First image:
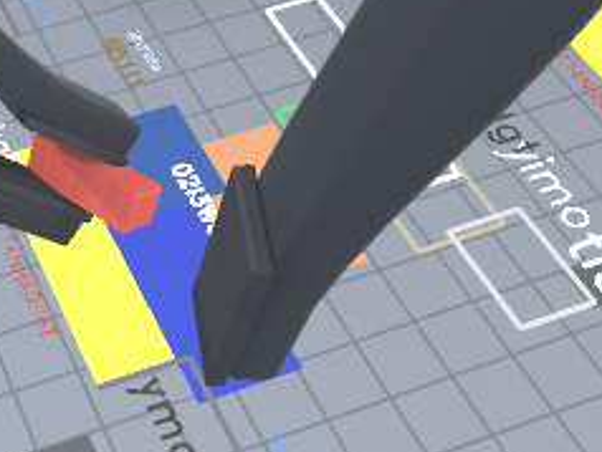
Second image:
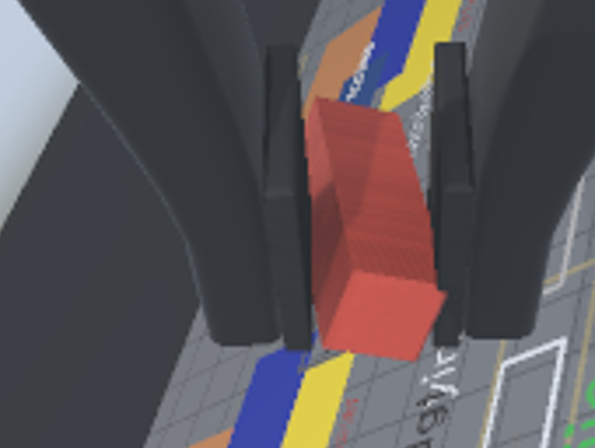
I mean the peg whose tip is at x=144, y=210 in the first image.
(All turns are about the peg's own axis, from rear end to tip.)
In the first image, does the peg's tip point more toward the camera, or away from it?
Toward

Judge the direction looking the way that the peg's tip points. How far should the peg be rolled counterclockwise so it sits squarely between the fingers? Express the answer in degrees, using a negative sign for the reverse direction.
19
